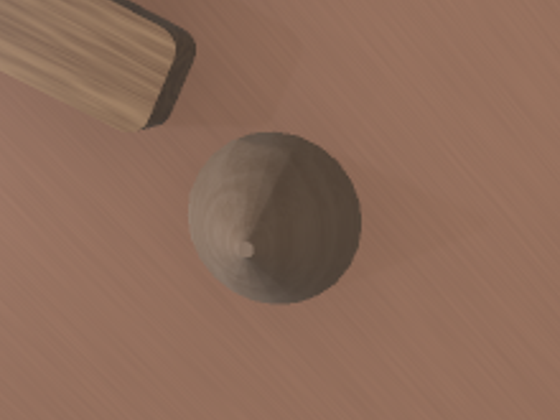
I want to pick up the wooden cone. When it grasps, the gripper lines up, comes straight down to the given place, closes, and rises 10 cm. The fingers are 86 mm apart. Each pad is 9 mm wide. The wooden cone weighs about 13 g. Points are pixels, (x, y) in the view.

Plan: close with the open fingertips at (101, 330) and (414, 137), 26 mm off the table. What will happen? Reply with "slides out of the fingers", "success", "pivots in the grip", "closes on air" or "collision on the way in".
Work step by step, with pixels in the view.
Way in: clear.
The fingers overlap it by 16 mm from their tips.
Width at the pads: 17 mm
Once gripped, the pads press on it about 25° from head-on.
Weight: about 13 g
Center of mass: (268, 227), 1 mm horizontally from the middle of where it's gripped
The pads can hold that.
Answer: success
